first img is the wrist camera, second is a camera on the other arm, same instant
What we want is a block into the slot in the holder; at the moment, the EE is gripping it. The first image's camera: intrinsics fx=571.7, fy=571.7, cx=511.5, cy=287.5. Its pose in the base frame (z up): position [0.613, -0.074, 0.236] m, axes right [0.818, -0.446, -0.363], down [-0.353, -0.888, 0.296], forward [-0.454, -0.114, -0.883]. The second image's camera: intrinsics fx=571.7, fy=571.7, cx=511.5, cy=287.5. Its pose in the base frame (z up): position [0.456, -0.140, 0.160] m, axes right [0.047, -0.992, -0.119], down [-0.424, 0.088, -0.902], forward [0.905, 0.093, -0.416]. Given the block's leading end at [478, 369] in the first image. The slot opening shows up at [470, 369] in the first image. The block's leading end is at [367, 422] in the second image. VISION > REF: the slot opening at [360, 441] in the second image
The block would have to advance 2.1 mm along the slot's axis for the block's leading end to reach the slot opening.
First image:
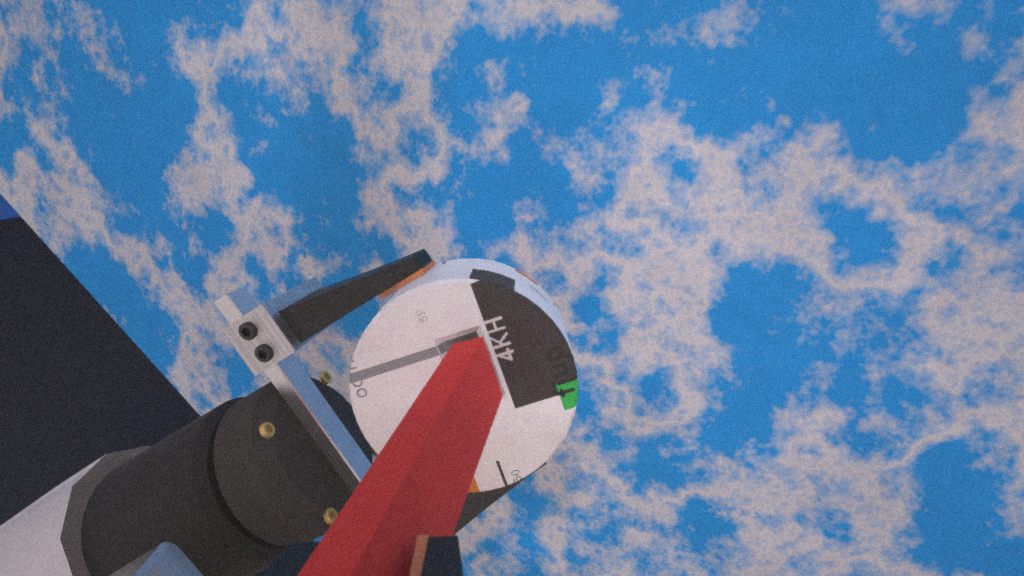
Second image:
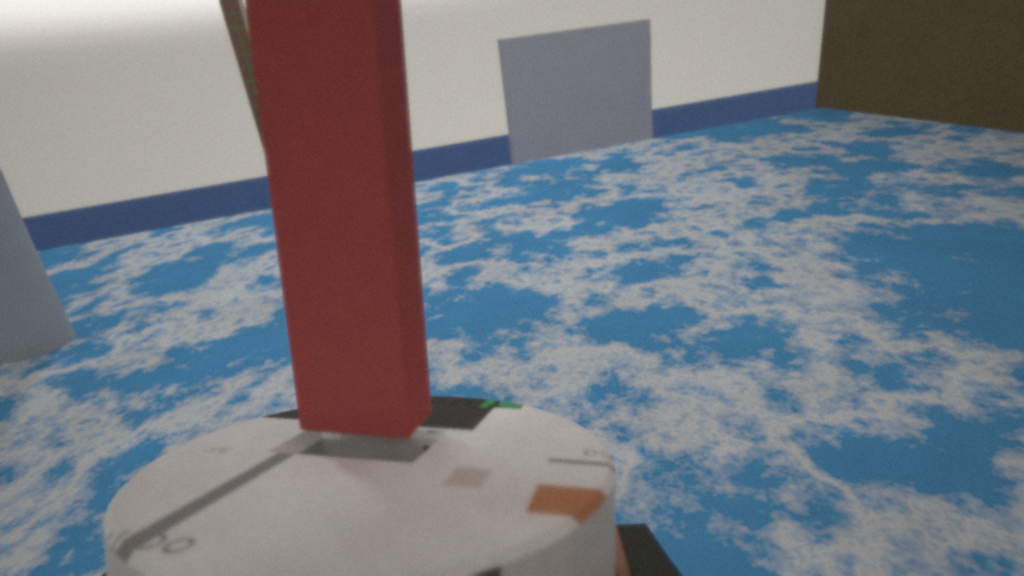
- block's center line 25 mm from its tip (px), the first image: [456, 412]
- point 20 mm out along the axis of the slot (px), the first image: [464, 398]
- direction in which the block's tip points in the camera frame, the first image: [0.15, -0.27, 0.95]
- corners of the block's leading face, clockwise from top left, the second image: [304, 430], [332, 408], [428, 415], [407, 439]
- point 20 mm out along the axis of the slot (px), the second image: [356, 308]
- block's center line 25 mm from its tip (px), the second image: [351, 263]
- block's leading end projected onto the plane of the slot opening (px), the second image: [368, 435]
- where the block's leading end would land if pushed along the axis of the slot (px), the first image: [478, 366]
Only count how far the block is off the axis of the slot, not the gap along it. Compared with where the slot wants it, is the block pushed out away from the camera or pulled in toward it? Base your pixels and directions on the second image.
Pushed out
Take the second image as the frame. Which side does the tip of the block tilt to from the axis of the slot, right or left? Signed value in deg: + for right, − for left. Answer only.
4
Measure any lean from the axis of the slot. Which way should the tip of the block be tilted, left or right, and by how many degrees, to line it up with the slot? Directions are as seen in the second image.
Left, 4 degrees
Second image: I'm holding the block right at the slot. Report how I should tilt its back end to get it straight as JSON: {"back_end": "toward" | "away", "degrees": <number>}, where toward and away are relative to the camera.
{"back_end": "away", "degrees": 8}
